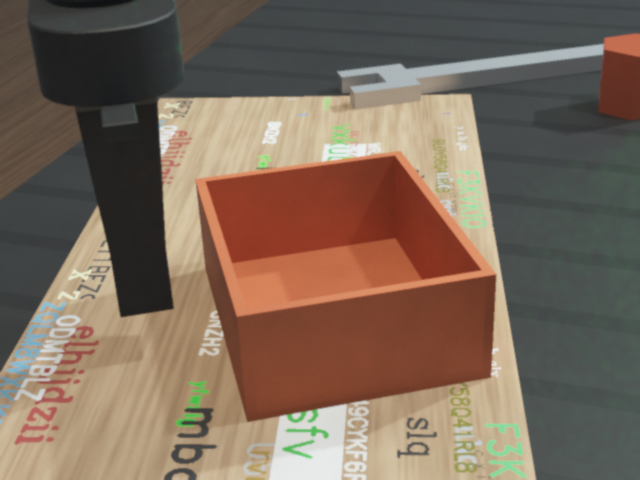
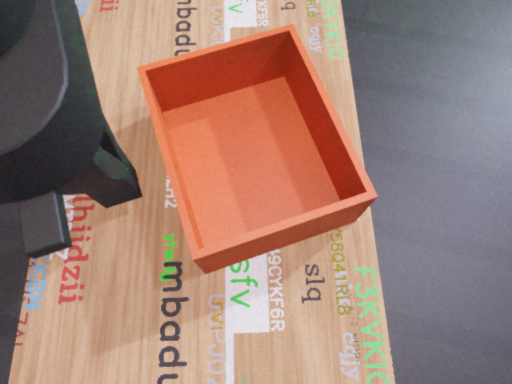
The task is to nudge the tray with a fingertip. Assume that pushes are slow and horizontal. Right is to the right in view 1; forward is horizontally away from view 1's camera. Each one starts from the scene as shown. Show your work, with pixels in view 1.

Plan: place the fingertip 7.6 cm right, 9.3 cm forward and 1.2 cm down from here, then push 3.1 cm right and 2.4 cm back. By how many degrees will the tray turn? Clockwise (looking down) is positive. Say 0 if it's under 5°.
Center of mass: [333, 283]
Path: [332, 214] to [399, 235]
Looking along the push, its line passes 5.9 cm left of the center of mass.
Pushing on the left turns it clockwise.
Answer: 21

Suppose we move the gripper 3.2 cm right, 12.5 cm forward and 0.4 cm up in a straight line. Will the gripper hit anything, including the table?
Path of the gripper's tip: [145, 301] to [245, 160]
Height above the table: 2.3 cm to 2.7 cm
After 4.2 cm, a finger hits the tray at [198, 187].
Answer: Yes

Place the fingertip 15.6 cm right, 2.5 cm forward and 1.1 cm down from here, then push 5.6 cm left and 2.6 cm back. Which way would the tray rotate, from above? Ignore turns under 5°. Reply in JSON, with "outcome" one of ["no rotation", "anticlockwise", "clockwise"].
Center of mass: [333, 283]
Path: [522, 279] to [396, 317]
Looking along the push, its line passes 2.8 cm left of the center of mass.
Pushing on the left turns it clockwise.
Answer: {"outcome": "clockwise"}

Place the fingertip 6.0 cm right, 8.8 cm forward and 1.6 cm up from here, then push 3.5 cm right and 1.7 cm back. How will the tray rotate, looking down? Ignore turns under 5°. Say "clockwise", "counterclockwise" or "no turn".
Center of mass: [333, 283]
Path: [296, 166] to [372, 180]
Looking along the push, its line passes 5.6 cm left of the center of mass.
Pushing on the left turns it clockwise.
Answer: clockwise

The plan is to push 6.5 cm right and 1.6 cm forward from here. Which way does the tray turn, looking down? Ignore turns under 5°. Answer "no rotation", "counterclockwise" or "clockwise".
Center of mass: [333, 283]
Path: [145, 301] to [308, 275]
The line of the push goes through the center of mass.
That leaves almost no lever to turn it.
Answer: no rotation
